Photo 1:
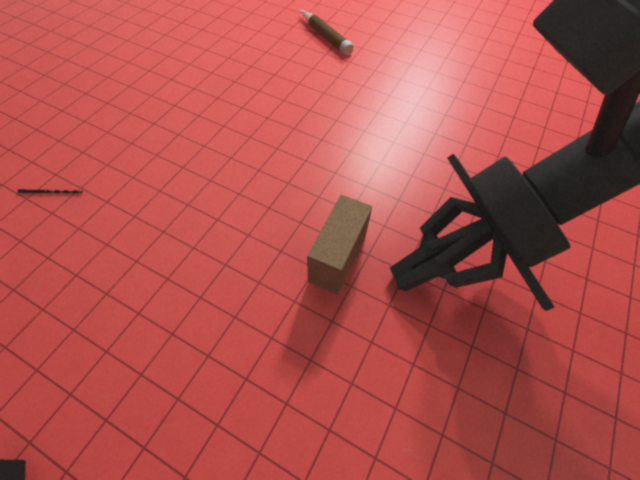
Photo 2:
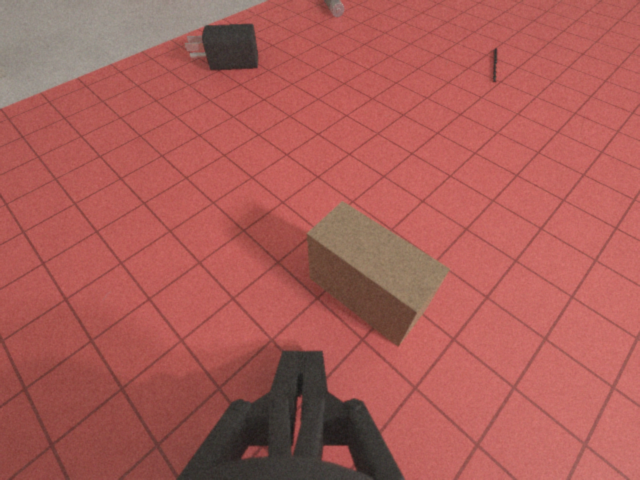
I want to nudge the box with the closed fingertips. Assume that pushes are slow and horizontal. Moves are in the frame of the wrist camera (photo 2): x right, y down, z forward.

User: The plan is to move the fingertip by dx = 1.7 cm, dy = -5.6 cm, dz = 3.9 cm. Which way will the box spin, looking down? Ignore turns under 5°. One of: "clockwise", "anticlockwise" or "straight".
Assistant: clockwise

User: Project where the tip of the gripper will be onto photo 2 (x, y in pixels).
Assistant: (335, 245)

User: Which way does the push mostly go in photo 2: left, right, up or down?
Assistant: up

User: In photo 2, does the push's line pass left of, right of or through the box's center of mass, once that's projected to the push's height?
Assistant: Left of it

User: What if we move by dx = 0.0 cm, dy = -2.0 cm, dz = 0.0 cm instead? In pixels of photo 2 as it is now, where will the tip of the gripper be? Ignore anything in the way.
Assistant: (302, 320)

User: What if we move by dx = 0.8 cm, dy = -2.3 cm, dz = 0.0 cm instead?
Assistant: (319, 314)

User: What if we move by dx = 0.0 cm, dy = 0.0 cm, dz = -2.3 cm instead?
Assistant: (300, 381)
